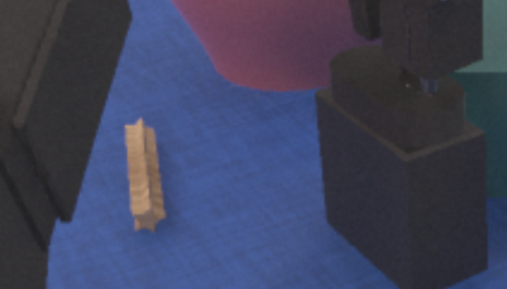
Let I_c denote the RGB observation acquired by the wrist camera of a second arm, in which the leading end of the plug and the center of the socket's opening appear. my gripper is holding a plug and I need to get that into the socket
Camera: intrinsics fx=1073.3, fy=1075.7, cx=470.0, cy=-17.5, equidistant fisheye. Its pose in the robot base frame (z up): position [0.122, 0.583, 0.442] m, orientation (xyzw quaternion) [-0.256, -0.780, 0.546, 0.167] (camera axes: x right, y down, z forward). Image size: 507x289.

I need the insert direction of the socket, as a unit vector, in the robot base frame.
[0.00, 0.00, -1.00]
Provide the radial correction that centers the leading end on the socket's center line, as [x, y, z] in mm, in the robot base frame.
[-0.1, 0.0, 0.0]
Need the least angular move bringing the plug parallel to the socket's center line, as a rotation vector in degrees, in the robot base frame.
[0, 0, 0]
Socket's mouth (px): (419, 85)
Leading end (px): (418, 84)
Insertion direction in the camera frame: [0.02, 0.94, 0.35]
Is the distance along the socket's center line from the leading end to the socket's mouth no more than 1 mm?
Yes
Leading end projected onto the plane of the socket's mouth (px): (418, 85)
